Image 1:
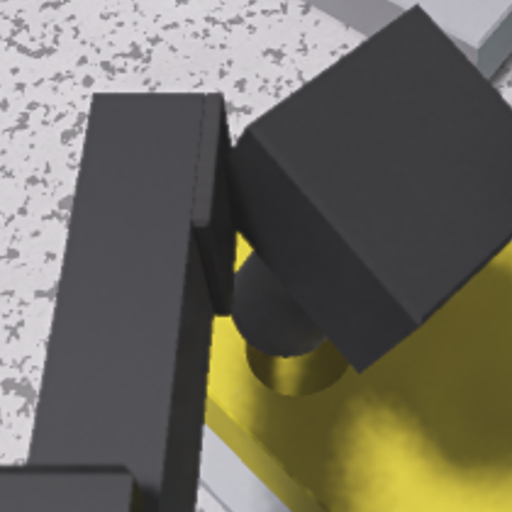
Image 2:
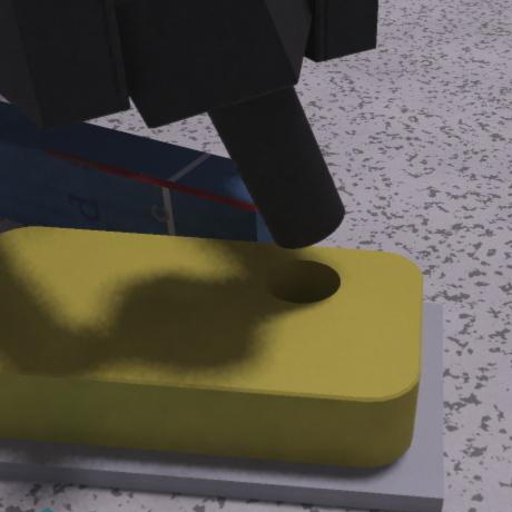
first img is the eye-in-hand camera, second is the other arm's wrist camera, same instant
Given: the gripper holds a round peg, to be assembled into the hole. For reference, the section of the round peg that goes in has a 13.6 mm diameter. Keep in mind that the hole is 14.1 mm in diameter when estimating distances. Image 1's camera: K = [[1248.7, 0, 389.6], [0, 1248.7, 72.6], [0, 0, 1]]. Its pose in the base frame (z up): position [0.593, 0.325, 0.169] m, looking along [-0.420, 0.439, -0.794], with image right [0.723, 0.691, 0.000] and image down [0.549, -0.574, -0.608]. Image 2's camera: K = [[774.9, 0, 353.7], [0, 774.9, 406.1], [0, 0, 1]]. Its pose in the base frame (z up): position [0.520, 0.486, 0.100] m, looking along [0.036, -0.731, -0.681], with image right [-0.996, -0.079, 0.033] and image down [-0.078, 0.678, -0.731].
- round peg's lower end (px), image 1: (282, 302)
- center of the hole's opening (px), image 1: (299, 344)
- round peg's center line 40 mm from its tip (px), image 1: (397, 176)
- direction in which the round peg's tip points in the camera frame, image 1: [-0.34, 0.45, 0.82]
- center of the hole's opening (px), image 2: (302, 281)
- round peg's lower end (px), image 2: (308, 222)
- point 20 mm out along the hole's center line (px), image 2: (301, 179)
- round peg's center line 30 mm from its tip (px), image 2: (232, 61)
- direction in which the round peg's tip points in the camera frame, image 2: [0.33, 0.61, 0.72]
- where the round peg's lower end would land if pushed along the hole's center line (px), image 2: (308, 278)
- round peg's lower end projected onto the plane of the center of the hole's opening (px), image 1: (289, 343)
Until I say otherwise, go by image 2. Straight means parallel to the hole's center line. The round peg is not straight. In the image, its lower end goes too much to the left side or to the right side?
right
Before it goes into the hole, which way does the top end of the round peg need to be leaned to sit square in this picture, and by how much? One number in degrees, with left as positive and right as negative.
-21°
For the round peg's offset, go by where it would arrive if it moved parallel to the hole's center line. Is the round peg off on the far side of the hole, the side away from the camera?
Yes
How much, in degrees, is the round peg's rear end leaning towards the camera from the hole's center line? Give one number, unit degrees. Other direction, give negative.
5
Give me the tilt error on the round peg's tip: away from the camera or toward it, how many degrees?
Away from the camera, 5°
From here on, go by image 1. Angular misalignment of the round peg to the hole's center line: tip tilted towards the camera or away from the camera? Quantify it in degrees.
away, 12°
